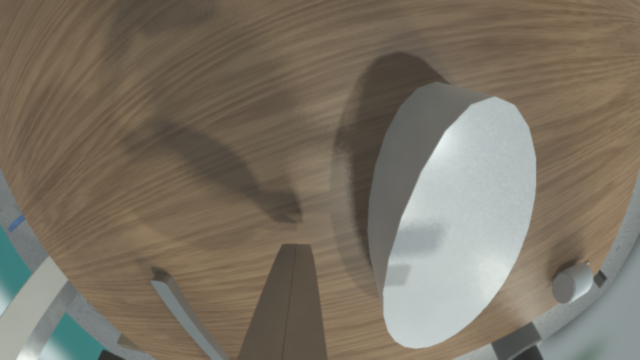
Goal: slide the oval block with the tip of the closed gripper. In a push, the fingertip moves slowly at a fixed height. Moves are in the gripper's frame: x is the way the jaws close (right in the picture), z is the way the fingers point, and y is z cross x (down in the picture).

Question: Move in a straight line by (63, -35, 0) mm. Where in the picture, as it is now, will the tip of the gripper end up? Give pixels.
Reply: (438, 183)

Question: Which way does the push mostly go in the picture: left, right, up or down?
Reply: right

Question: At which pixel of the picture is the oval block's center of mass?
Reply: (442, 245)

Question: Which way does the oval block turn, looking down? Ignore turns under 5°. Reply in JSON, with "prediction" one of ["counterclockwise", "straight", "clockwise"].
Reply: {"prediction": "clockwise"}

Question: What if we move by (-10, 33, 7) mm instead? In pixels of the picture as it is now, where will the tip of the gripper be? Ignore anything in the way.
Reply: (283, 278)
